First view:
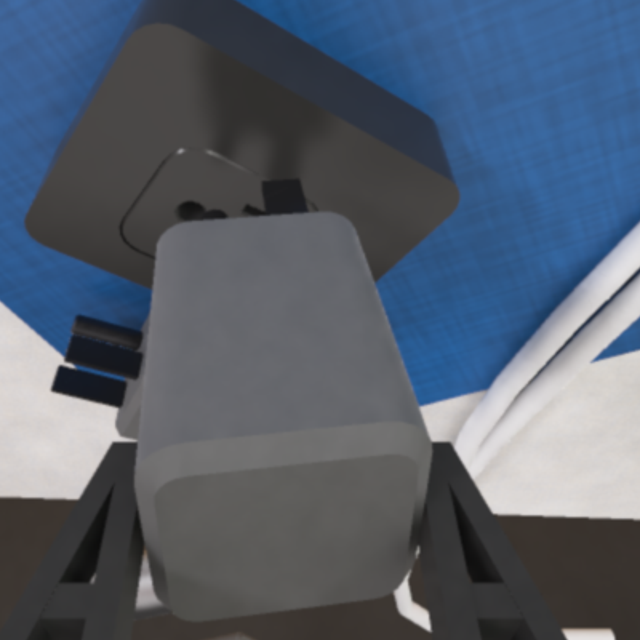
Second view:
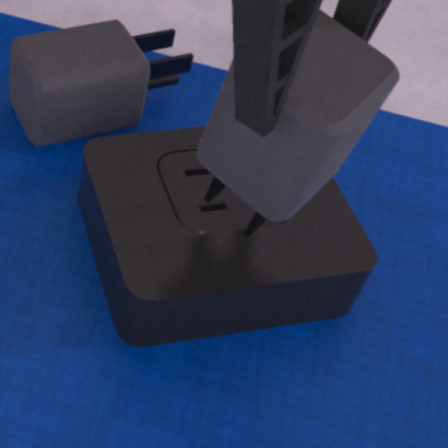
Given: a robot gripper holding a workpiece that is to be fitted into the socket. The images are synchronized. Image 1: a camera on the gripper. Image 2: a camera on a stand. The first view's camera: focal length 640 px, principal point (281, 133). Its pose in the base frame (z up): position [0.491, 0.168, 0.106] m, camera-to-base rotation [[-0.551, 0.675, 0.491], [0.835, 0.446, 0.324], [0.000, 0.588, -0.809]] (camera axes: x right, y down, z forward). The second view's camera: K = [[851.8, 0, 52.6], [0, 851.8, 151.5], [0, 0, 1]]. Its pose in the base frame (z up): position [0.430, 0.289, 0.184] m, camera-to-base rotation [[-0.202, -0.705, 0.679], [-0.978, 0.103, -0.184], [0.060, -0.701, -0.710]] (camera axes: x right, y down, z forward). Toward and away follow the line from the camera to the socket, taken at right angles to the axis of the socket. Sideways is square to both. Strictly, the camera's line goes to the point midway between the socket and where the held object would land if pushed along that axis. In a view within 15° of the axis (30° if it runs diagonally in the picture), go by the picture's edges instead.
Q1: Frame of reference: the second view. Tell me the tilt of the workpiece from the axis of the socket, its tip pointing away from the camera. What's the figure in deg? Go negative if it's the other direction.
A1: 9
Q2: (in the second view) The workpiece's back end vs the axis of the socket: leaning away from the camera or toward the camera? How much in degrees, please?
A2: 9 degrees toward
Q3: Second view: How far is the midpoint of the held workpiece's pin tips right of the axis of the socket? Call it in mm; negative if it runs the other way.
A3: 6.4
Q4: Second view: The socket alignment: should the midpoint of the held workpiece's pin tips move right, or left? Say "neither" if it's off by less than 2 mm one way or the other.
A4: left
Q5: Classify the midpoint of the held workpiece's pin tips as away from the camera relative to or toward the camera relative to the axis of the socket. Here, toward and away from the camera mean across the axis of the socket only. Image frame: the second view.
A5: toward
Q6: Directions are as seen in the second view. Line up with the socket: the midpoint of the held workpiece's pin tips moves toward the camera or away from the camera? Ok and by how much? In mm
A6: 9.8 mm away
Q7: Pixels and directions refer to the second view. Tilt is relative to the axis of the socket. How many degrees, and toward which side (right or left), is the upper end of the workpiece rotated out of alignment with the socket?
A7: 5° to the right
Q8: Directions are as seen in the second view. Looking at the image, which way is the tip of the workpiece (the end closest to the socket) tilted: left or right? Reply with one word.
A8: left
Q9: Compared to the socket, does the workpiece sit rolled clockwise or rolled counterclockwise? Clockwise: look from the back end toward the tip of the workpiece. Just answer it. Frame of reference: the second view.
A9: counterclockwise
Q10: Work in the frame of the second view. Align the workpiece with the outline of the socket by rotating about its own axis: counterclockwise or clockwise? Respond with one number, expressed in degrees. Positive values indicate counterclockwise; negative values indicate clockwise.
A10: -33
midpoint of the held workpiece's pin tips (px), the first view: (250, 216)
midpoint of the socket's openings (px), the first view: (219, 226)
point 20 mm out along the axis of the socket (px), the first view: (209, 314)
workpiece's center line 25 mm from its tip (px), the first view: (263, 325)
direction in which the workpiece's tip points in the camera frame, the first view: [-0.11, -0.46, 0.88]
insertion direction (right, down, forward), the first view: [0.00, -0.59, 0.81]
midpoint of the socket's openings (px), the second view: (223, 186)
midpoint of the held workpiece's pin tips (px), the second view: (246, 199)
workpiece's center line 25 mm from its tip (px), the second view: (276, 142)
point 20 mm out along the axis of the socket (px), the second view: (239, 132)
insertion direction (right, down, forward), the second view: [-0.06, 0.70, 0.71]
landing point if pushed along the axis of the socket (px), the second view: (239, 220)
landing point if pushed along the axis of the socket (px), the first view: (251, 185)
